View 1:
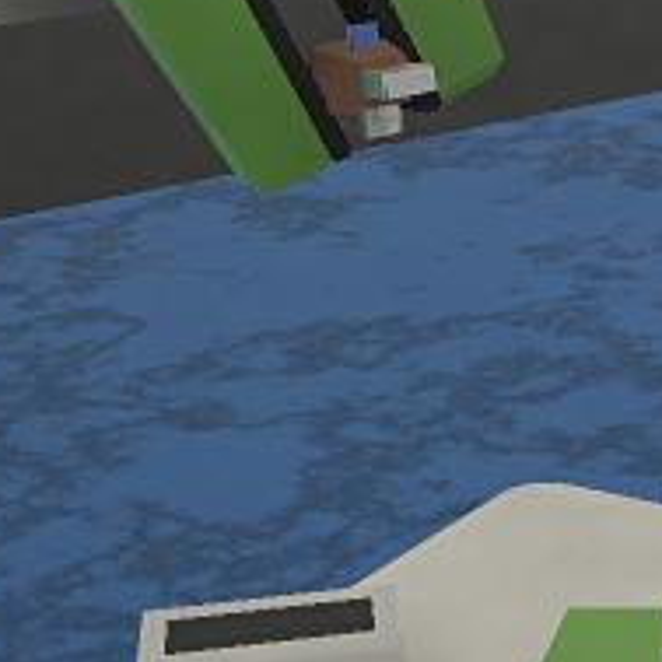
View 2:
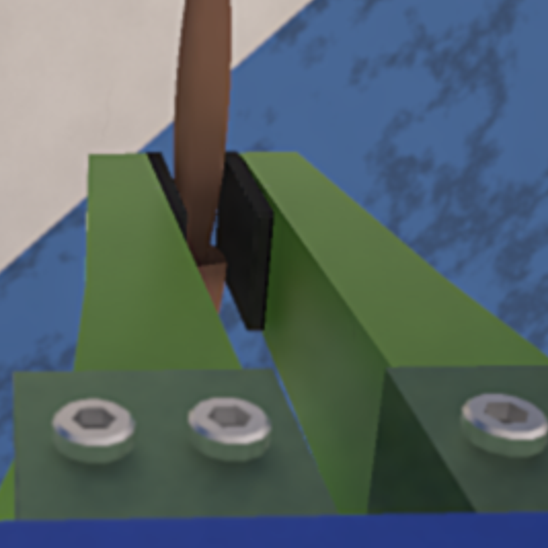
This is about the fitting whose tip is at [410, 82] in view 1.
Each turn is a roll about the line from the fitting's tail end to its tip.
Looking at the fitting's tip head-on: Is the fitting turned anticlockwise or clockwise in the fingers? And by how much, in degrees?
17° clockwise

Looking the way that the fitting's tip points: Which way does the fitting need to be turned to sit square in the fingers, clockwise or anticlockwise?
Clockwise

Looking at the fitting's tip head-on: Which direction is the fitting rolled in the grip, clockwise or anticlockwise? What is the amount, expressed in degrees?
17° clockwise

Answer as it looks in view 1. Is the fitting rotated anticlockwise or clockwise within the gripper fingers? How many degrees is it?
17° clockwise

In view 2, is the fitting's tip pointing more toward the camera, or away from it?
Away
